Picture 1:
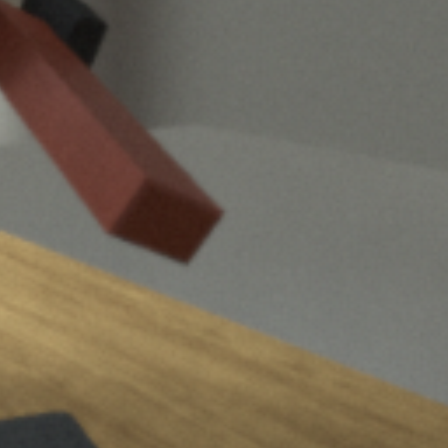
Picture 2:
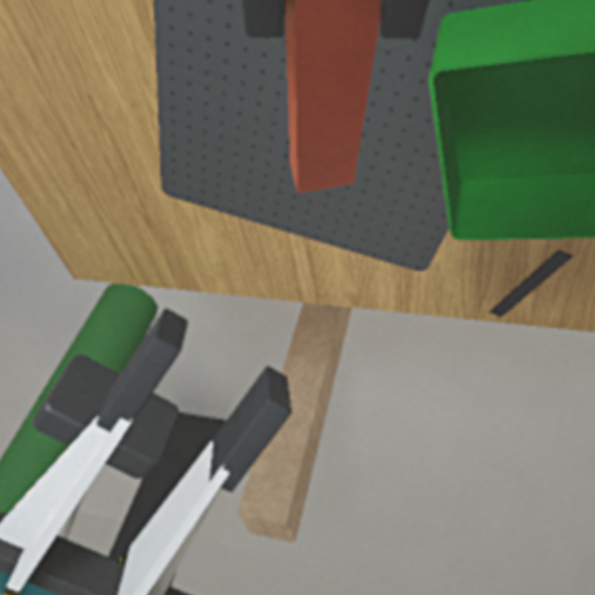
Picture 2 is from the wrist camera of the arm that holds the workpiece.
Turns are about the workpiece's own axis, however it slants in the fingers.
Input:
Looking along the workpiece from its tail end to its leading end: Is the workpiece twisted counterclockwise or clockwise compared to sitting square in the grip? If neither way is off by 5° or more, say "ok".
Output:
Counterclockwise

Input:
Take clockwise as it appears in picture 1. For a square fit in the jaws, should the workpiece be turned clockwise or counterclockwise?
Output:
Counterclockwise

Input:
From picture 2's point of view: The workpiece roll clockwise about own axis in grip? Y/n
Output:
No

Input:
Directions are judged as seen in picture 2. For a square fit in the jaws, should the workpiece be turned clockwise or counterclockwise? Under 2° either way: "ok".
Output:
Clockwise
